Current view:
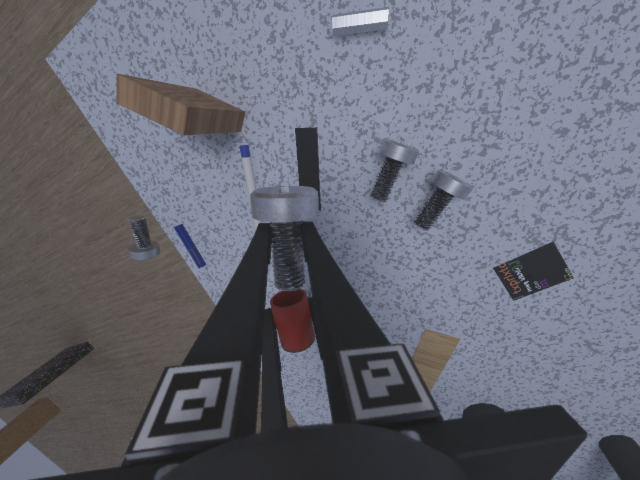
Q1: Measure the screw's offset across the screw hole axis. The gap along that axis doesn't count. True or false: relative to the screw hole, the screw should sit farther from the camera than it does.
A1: True
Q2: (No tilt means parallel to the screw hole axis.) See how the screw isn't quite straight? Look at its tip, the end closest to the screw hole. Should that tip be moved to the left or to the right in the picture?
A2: Right
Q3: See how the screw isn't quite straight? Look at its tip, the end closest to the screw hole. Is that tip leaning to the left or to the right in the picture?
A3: Left
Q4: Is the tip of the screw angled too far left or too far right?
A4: Too far left
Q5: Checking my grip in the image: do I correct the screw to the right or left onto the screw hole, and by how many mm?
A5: Left, 3.0 mm
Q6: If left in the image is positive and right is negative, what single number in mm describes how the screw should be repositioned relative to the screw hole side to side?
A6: +3.0 mm
